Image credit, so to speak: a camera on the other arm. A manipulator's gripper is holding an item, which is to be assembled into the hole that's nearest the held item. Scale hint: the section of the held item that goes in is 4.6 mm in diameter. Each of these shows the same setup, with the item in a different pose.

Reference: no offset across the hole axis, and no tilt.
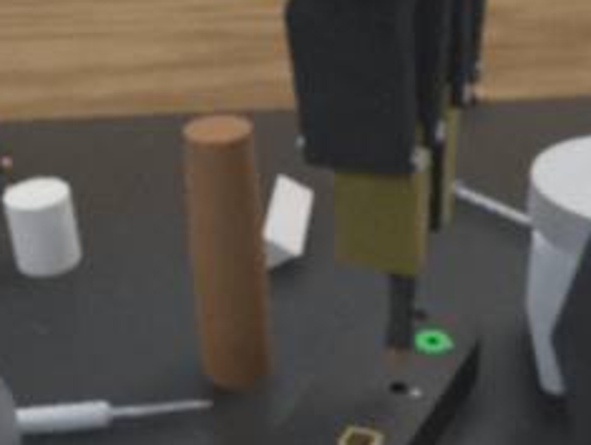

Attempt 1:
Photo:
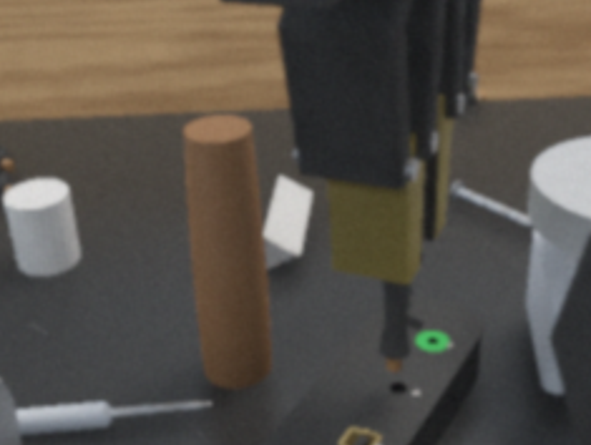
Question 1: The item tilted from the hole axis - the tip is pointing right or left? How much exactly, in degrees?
0°
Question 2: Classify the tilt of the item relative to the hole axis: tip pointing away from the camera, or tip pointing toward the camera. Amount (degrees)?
0°

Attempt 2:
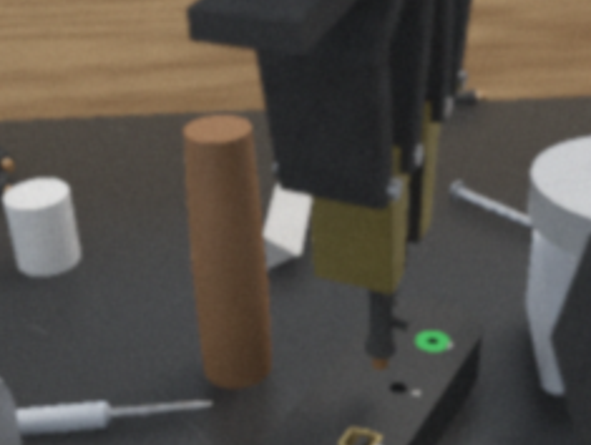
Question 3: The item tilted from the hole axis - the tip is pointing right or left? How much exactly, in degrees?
0°
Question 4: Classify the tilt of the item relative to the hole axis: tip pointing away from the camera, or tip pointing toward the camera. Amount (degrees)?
Away, 4°

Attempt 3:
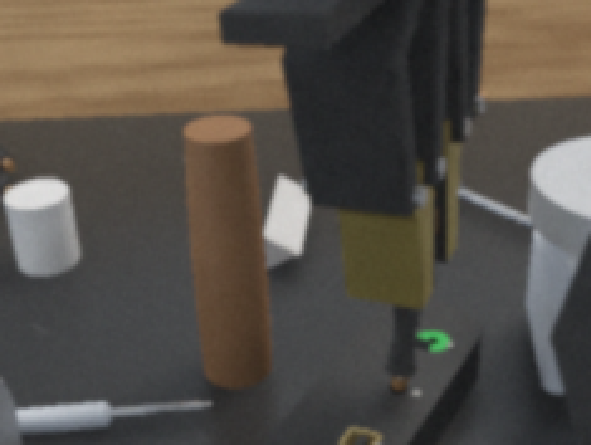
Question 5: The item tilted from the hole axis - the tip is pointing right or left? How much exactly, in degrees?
Left, 3°
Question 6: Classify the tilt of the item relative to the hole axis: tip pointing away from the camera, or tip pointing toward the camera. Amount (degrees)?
Away, 2°

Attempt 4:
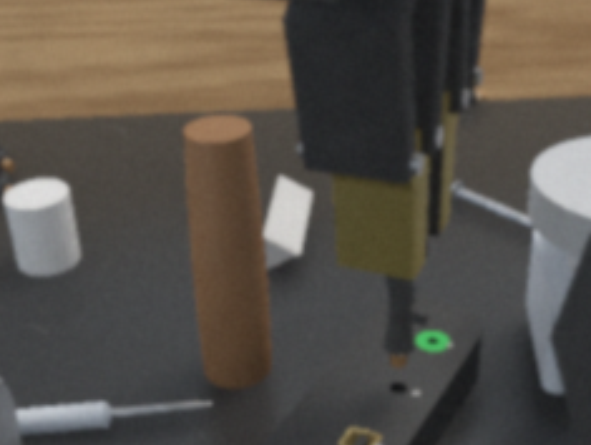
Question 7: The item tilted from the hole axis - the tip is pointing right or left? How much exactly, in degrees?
0°
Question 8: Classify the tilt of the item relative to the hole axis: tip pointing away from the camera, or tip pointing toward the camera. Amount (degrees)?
0°

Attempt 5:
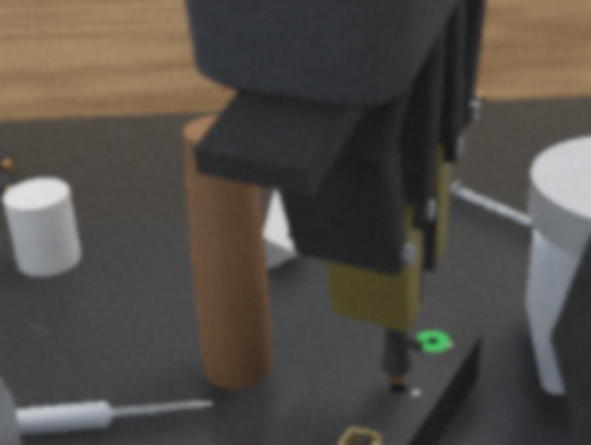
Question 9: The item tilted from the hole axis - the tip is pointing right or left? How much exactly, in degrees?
Right, 1°
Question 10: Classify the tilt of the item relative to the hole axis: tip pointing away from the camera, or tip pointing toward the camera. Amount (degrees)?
Away, 12°

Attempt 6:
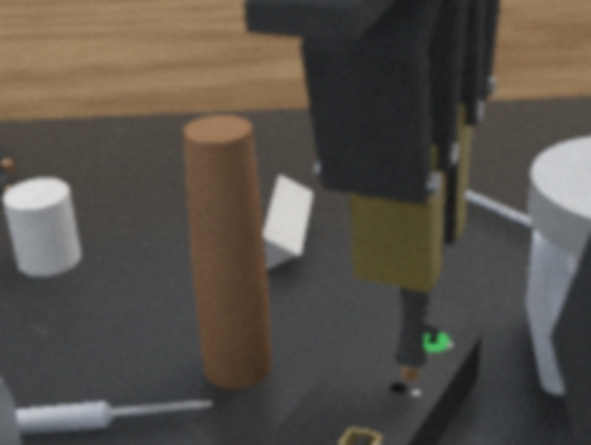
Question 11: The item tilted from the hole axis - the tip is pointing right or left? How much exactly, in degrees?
Left, 1°
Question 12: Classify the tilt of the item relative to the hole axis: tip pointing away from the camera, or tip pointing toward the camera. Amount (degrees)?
Toward, 3°

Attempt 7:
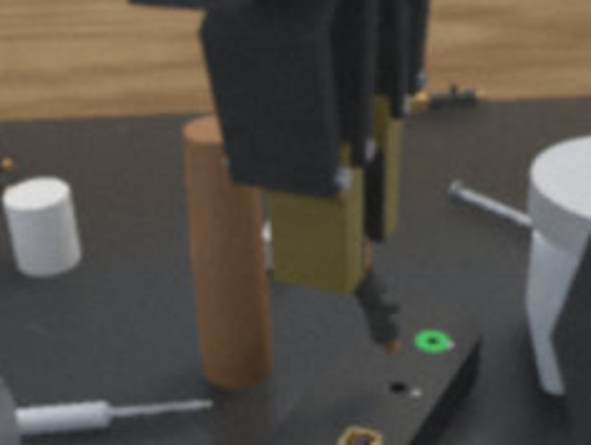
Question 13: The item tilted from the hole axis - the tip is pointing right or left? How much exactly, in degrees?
Right, 18°
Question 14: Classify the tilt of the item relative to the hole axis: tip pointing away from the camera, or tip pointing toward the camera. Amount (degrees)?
Away, 11°
